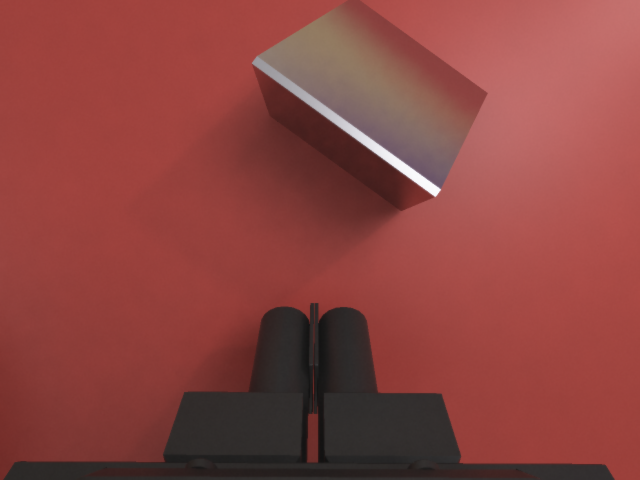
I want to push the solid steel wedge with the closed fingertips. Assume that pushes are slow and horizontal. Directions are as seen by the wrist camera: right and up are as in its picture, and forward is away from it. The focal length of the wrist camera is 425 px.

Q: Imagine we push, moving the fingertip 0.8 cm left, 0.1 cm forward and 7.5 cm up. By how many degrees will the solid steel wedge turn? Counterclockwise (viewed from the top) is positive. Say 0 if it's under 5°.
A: -29

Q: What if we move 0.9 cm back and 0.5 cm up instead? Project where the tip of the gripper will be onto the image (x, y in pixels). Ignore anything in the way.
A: (313, 314)

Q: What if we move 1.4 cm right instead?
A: (364, 326)

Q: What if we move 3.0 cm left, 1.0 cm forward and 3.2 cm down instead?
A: (214, 424)

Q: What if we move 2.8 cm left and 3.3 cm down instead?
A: (214, 445)
